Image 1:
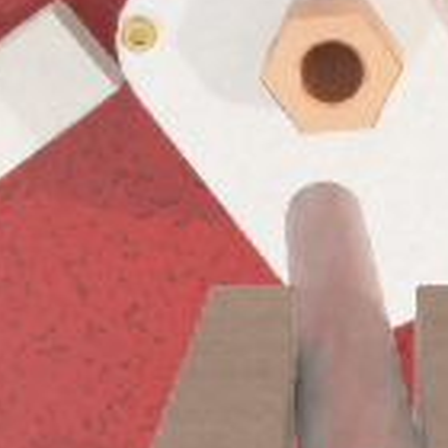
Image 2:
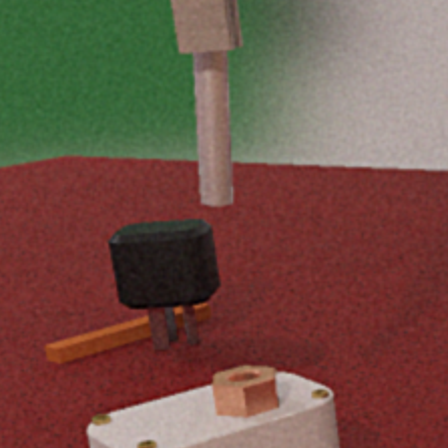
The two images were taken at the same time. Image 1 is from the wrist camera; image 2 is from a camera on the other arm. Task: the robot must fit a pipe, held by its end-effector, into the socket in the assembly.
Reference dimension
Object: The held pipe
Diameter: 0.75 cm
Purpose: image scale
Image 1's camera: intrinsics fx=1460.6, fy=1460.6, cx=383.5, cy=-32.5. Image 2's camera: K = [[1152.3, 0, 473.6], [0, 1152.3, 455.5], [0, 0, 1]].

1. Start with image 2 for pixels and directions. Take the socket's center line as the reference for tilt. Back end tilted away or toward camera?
toward

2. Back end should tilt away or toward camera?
away

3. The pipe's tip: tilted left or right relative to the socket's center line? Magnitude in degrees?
left, 6 degrees

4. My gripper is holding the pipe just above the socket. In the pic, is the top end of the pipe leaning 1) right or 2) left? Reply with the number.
1
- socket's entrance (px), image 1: [331, 74]
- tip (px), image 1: [324, 219]
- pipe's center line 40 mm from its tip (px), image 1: [350, 399]
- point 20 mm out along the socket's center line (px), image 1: [328, 131]
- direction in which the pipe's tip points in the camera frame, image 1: [-0.08, -0.13, 0.99]
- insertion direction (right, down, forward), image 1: [-0.02, -0.24, 0.97]
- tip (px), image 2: [217, 201]
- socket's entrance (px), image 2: [243, 375]
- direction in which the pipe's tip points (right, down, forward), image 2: [-0.05, 0.90, 0.43]
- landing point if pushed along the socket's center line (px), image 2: [242, 375]
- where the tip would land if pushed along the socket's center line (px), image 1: [332, 75]

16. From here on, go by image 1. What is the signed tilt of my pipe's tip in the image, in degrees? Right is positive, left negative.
-4°

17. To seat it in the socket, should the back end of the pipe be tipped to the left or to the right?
left
